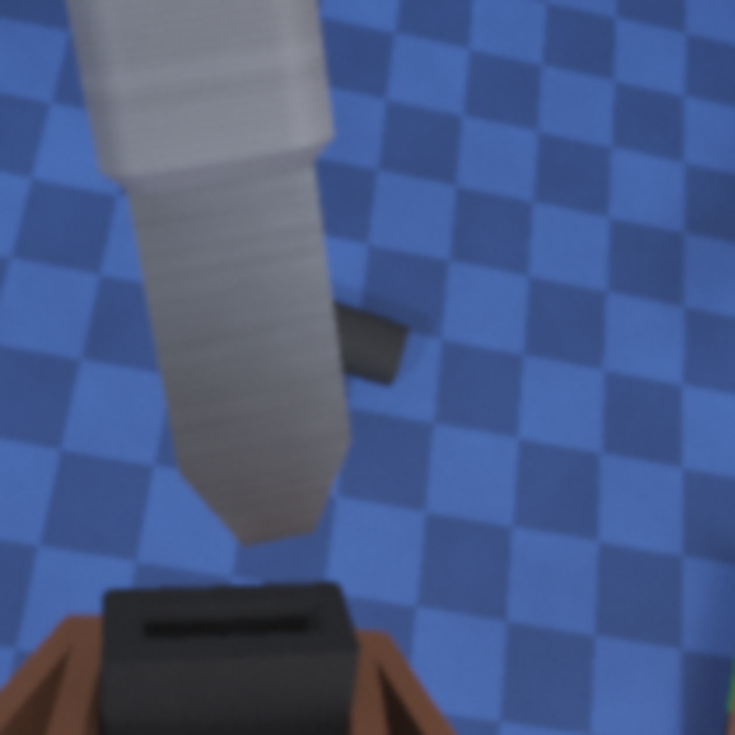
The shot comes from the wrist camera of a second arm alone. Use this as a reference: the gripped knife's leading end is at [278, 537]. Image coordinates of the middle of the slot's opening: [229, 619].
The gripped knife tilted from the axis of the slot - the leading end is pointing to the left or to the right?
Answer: Right
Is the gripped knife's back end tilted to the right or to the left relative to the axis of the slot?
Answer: Left
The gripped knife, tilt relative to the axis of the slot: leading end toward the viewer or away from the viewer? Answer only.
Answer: Toward
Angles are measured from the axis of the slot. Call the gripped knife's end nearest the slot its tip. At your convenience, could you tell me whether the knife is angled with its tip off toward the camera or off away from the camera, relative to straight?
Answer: Toward
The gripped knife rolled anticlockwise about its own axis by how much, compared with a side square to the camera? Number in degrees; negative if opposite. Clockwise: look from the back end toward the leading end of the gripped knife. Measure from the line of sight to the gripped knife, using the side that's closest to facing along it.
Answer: 3
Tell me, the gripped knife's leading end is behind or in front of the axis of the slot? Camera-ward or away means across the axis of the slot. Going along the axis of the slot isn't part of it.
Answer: In front
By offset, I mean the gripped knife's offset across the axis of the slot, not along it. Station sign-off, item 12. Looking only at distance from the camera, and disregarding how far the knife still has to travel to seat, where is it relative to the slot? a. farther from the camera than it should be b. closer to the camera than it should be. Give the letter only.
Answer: b
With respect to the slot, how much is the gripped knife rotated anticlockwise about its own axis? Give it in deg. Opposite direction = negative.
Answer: 0
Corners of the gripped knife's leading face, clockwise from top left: [242, 542], [312, 527], [314, 532], [243, 547]
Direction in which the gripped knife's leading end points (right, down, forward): [0.13, 0.95, 0.27]
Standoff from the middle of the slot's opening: 1.1 cm
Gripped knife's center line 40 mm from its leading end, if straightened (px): [322, 71]
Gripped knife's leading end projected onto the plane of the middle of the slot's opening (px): [267, 646]
